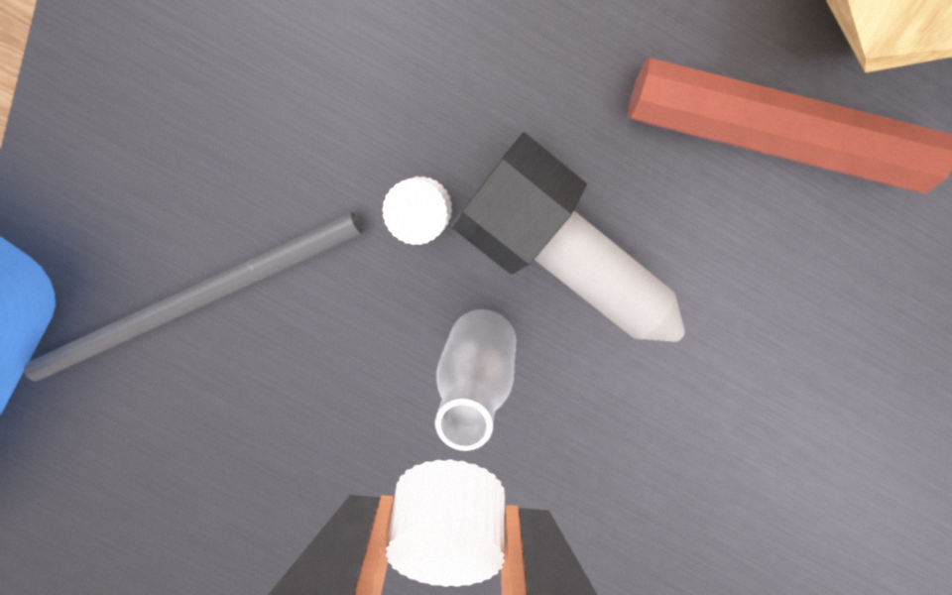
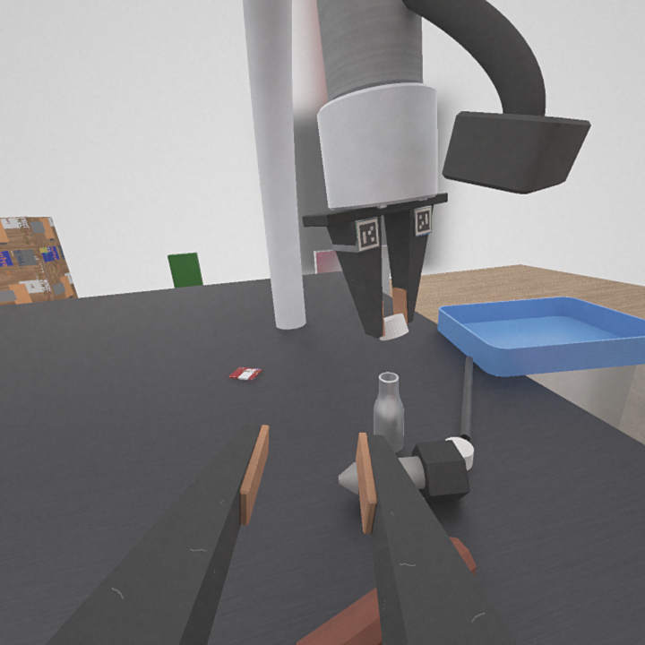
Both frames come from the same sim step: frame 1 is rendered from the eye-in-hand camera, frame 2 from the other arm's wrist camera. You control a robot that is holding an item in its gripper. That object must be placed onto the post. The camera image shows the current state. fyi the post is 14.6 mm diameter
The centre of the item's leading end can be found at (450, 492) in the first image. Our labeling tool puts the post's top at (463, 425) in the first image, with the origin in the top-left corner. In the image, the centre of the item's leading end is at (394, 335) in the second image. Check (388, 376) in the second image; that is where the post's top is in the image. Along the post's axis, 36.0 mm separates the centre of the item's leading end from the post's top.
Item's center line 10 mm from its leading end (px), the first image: (446, 543)
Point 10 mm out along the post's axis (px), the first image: (458, 446)
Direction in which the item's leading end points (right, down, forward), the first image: [0.04, -0.62, 0.79]
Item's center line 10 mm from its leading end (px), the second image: (389, 321)
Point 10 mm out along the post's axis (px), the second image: (388, 365)
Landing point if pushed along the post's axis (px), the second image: (393, 380)
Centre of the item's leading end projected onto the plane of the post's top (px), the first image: (470, 404)

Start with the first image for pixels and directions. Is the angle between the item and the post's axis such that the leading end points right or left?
Left

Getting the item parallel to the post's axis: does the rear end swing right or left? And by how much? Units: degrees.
7° left

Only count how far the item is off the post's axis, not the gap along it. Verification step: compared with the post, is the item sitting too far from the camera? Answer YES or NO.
NO

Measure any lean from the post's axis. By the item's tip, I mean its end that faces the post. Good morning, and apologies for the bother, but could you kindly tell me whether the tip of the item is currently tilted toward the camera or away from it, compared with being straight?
Toward

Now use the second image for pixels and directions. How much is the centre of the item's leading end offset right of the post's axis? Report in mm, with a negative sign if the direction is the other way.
+3.8

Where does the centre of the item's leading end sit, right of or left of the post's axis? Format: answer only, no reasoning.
Right
